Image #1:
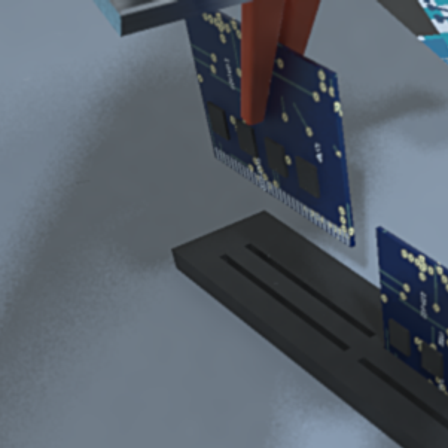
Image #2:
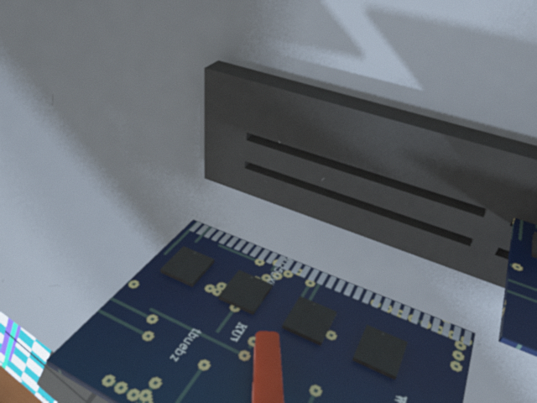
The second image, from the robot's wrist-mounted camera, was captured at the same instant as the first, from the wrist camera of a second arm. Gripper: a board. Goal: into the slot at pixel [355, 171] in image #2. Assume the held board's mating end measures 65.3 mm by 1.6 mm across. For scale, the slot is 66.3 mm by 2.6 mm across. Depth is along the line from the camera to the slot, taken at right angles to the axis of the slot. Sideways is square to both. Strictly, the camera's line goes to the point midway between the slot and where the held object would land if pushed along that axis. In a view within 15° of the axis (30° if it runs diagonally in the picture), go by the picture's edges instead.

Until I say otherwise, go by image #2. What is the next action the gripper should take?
Shift the board 6 mm to the left and 5 mm nearer to the camera. Then push it straight in.
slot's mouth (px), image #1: (306, 287)
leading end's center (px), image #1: (281, 199)
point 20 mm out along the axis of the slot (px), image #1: (298, 230)
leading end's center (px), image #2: (319, 272)
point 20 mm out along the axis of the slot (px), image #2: (329, 210)
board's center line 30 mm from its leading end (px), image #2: (255, 380)
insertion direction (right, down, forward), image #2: [0.45, -0.51, 0.73]
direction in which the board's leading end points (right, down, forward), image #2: [0.45, -0.52, 0.72]
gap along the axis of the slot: 34 mm
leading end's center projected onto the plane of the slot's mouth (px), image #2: (365, 195)
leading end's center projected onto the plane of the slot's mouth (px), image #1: (297, 301)
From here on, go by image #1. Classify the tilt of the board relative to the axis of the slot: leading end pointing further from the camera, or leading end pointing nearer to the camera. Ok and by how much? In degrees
0 degrees
